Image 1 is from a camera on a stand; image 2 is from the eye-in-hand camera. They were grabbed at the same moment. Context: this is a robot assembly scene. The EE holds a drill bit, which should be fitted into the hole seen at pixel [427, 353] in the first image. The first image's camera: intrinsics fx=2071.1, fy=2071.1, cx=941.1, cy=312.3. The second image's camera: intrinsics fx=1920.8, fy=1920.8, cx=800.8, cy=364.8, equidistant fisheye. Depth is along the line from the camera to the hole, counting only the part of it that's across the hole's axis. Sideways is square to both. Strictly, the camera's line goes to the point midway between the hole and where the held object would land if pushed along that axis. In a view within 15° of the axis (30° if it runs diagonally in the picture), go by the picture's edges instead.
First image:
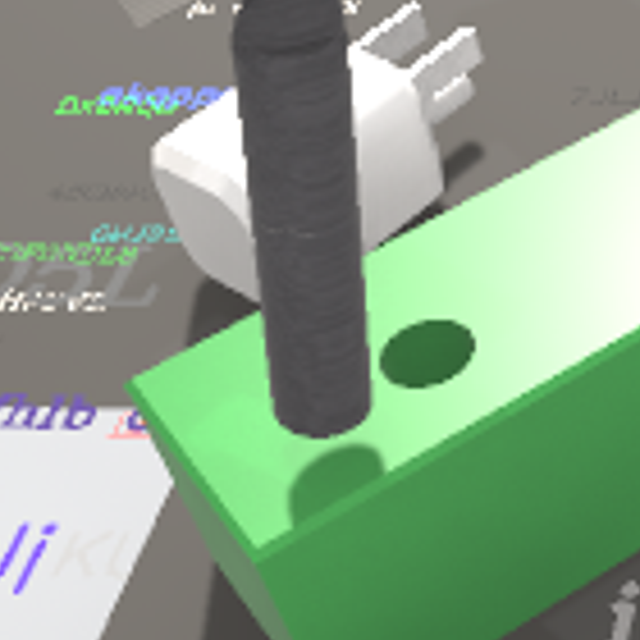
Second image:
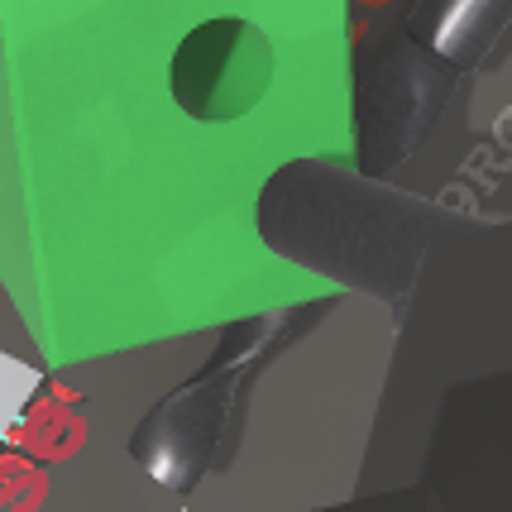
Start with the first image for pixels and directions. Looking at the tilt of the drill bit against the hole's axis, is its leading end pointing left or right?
Left

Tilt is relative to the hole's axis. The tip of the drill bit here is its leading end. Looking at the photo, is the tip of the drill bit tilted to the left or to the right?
To the left.

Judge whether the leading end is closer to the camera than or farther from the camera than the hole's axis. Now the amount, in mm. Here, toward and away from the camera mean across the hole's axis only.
Closer, 9.0 mm

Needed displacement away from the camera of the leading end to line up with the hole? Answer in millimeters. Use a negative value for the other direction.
9.0
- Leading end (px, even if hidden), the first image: [323, 409]
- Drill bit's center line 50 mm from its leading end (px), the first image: [293, 72]
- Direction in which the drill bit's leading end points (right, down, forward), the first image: [-0.14, 0.72, 0.68]
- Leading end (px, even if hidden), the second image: [297, 207]
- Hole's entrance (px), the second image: [222, 70]
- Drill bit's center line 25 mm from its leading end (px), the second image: [412, 254]
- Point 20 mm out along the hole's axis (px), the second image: [286, 136]
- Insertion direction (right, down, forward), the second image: [-0.56, -0.45, 0.69]
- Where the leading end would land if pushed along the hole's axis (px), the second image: [279, 188]
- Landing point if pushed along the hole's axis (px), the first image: [336, 440]
